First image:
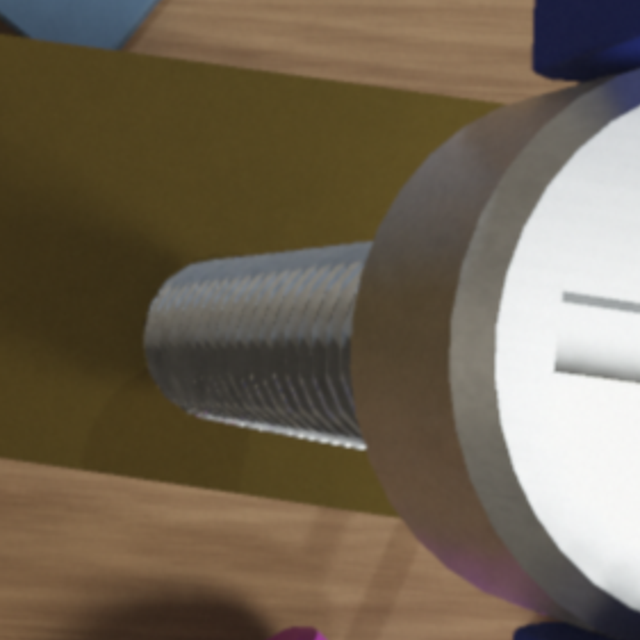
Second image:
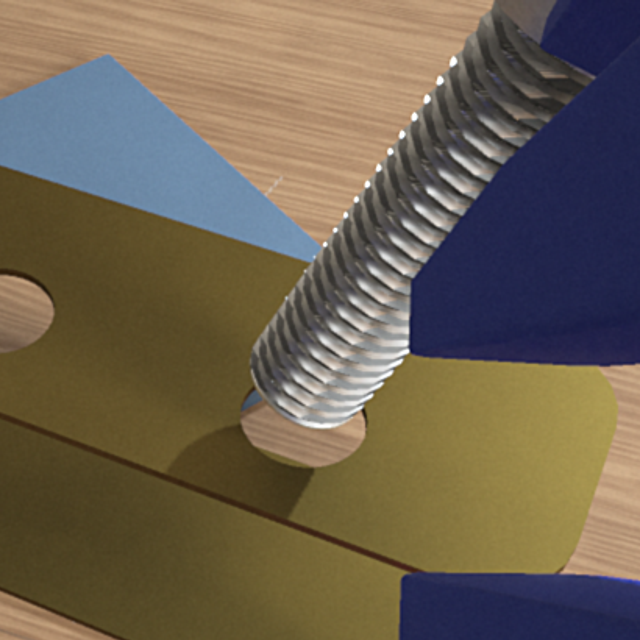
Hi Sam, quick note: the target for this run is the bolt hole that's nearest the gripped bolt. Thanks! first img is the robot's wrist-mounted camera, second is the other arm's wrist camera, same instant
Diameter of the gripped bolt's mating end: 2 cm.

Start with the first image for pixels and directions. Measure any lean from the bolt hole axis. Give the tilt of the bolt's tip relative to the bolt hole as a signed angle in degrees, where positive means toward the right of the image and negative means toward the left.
-19°

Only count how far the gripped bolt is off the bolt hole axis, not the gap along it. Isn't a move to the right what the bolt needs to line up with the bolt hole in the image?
Yes

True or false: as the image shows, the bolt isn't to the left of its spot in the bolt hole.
False

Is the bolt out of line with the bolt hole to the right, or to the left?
left

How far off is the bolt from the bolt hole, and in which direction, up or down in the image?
0.7 mm down
